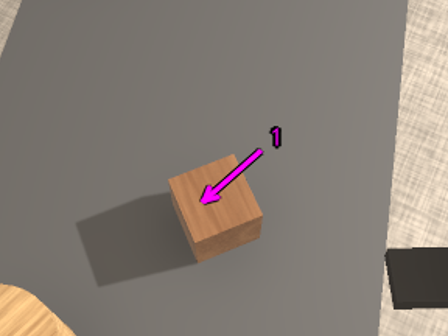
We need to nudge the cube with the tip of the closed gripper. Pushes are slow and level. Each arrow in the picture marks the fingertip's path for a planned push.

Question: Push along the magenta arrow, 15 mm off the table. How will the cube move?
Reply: It slides, and turns counterclockwise by about 40° (seen from above).
